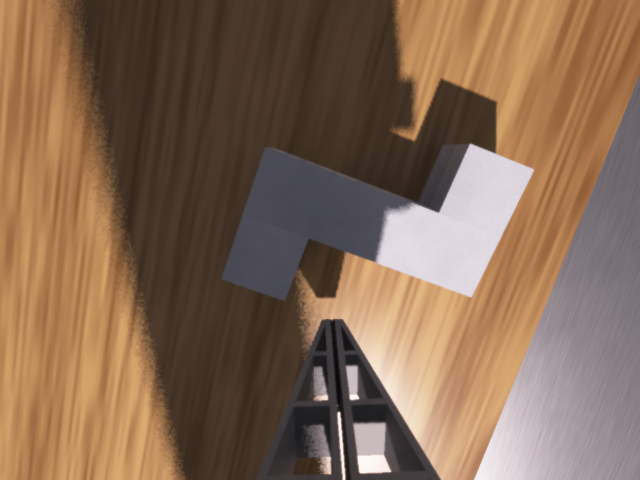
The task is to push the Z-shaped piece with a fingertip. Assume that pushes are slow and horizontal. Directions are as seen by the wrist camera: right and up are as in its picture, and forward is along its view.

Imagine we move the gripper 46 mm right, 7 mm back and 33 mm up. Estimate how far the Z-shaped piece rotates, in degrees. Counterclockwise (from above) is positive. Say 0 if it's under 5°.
19

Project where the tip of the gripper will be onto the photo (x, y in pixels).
(456, 252)
